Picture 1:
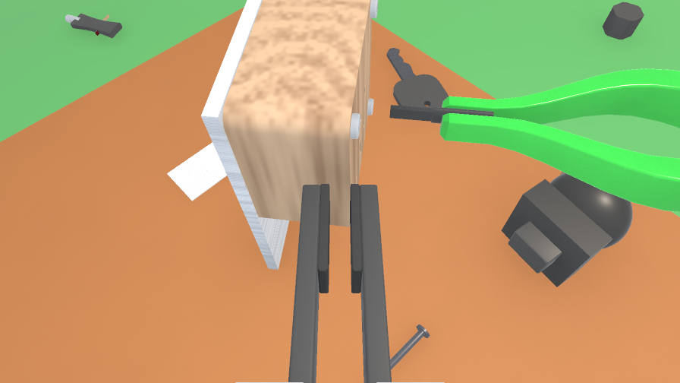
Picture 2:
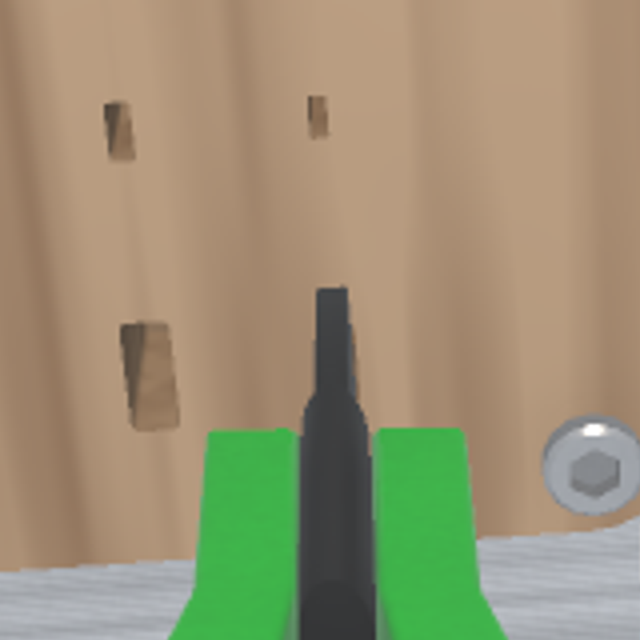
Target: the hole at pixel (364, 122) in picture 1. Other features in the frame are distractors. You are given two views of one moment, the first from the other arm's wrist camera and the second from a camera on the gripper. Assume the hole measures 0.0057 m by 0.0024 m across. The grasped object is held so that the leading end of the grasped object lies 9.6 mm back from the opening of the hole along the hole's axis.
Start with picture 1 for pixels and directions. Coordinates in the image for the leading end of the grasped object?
(390, 111)

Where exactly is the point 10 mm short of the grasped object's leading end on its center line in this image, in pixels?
(417, 113)

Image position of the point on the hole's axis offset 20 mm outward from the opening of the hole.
(416, 127)

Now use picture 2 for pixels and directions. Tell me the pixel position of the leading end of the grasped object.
(335, 325)

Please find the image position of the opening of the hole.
(339, 363)

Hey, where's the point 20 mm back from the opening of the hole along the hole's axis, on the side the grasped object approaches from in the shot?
(340, 513)

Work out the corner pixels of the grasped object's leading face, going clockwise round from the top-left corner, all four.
(315, 287), (347, 284), (354, 363), (323, 365)

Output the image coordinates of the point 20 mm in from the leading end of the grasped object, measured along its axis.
(336, 483)

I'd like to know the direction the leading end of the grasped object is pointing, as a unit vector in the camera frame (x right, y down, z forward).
[0.01, -0.48, 0.88]

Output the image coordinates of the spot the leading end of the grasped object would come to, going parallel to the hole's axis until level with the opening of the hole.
(334, 261)

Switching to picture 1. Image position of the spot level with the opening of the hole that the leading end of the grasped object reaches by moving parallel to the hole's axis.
(364, 109)

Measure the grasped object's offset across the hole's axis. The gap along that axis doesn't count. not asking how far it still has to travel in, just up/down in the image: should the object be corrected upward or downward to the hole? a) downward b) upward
a

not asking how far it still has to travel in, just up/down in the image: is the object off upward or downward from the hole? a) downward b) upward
b

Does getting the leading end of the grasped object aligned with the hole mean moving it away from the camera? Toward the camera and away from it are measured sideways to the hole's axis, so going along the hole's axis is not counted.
yes

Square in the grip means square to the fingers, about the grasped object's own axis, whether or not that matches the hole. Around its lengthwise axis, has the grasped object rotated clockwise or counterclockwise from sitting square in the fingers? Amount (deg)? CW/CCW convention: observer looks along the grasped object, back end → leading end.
counterclockwise, 5°

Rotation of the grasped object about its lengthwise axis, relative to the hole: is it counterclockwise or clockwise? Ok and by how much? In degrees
counterclockwise, 1°

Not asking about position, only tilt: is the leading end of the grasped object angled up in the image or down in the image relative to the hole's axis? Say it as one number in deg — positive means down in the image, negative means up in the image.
0

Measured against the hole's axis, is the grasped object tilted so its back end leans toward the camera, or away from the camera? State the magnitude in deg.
0°
